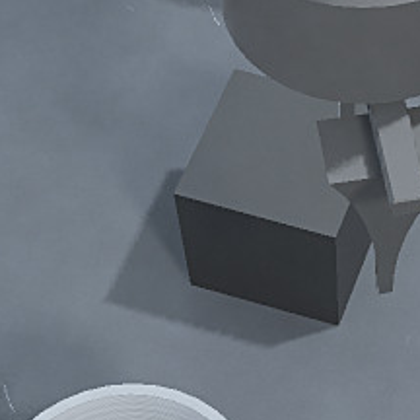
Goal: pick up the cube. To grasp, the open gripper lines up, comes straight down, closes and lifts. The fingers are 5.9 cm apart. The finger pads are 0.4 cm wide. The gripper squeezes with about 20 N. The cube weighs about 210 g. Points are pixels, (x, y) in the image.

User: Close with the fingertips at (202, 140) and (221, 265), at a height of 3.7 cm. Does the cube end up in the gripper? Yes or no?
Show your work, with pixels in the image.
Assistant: Way in: clear.
The fingers overlap it by 2.4 cm from their tips.
They meet a corner or a slope.
That's too steep for friction to hold.
Answer: No
